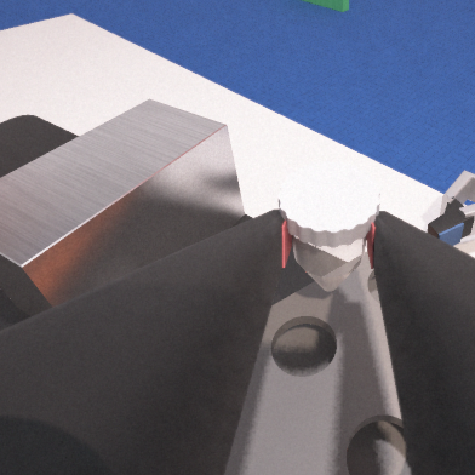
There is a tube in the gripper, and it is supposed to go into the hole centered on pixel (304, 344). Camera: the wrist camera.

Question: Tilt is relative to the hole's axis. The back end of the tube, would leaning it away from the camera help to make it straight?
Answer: Yes
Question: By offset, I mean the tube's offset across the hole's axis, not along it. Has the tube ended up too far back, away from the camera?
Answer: Yes
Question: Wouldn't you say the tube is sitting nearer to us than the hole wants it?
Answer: No
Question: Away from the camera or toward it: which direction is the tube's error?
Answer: Away from the camera.
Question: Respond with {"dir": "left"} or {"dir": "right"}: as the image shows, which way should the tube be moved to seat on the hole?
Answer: {"dir": "left"}
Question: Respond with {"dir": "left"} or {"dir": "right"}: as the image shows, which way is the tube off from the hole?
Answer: {"dir": "right"}
